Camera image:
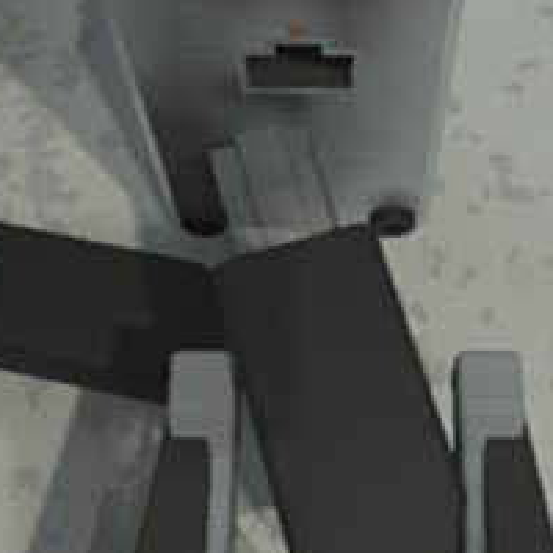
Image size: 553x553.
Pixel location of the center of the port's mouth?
x=299, y=72
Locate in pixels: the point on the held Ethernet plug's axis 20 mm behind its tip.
x=307, y=303
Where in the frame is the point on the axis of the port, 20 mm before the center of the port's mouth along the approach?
x=296, y=236
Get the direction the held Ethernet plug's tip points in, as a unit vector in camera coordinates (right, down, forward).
[-0.29, -0.86, 0.41]
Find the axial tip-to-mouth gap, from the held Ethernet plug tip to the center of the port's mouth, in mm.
4
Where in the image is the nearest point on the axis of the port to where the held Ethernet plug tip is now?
x=299, y=102
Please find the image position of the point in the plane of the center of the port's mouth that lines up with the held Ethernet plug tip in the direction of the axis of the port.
x=261, y=122
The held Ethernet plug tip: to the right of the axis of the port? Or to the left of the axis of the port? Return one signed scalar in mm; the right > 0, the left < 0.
-4
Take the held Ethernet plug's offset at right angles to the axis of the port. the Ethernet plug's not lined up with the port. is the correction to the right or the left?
to the right
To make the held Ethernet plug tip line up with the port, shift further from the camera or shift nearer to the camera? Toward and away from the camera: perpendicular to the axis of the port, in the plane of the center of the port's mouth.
nearer
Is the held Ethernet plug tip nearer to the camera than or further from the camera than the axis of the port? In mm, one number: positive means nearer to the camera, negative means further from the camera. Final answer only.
-11
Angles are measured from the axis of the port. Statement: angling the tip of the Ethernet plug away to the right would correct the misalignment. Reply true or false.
true
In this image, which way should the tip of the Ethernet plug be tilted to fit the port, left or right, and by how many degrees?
Right, 17 degrees
